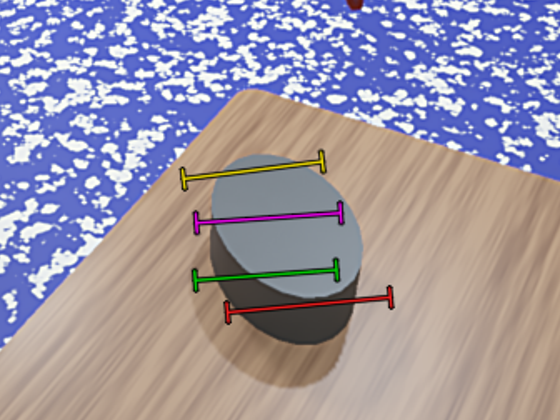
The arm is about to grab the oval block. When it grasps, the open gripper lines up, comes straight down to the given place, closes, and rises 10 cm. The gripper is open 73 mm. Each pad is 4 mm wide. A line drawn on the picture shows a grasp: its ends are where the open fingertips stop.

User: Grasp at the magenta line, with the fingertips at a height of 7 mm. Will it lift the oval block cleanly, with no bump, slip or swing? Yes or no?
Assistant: Yes
